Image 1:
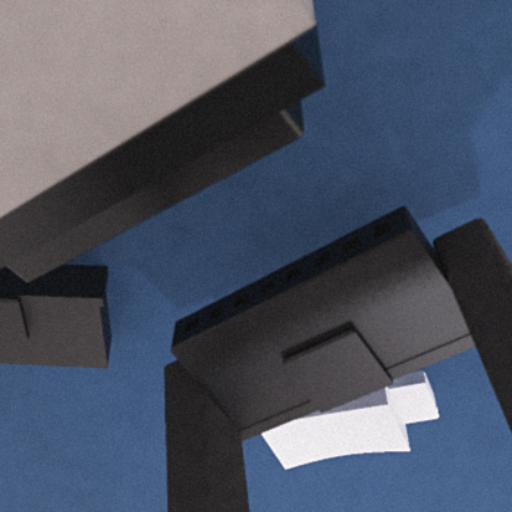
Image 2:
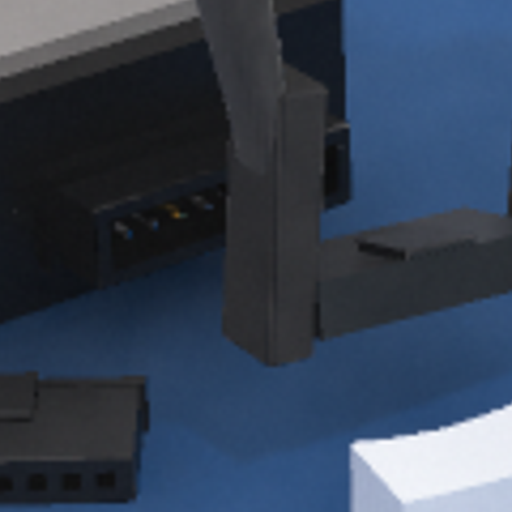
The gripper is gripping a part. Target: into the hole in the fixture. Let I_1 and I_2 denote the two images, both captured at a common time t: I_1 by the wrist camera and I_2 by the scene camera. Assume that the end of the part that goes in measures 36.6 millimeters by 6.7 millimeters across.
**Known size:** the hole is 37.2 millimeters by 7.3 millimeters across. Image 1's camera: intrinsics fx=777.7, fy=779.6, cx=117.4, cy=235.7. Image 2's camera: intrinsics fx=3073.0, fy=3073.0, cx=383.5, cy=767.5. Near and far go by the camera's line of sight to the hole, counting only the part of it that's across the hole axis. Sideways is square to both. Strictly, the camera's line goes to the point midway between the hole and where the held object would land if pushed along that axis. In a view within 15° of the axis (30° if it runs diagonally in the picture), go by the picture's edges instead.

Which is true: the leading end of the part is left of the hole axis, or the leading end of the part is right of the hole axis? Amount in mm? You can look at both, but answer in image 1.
right, 3.2 mm
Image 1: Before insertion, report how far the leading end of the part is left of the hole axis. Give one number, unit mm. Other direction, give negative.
-3.2
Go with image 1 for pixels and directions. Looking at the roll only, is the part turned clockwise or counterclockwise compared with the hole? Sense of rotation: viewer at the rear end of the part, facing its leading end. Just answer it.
clockwise
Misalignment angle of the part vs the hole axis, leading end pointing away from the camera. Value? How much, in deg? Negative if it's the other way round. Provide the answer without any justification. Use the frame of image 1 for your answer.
+11
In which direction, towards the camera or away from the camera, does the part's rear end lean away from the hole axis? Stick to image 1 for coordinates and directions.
towards
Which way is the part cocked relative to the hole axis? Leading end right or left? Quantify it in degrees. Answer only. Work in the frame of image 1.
right, 6°
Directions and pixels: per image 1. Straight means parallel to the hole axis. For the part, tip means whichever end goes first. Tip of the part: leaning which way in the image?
Right
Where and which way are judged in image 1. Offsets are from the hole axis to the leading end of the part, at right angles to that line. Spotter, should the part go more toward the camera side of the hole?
No
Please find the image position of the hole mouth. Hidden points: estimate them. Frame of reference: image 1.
(154, 187)
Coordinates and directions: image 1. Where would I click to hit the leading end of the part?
(280, 280)
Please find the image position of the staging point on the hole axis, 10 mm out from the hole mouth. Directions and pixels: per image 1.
(202, 234)
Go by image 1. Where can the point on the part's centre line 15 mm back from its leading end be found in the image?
(338, 355)
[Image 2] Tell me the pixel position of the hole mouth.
(227, 206)
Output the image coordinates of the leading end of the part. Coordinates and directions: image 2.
(352, 258)
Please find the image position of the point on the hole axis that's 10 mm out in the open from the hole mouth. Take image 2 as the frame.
(271, 232)
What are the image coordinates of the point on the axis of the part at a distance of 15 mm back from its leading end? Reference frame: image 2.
(422, 275)
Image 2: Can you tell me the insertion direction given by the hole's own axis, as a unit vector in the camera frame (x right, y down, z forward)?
[-0.61, -0.46, 0.65]
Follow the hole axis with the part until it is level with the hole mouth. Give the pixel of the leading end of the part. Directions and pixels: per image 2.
(250, 198)
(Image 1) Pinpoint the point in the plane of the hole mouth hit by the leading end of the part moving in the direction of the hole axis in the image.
(177, 173)
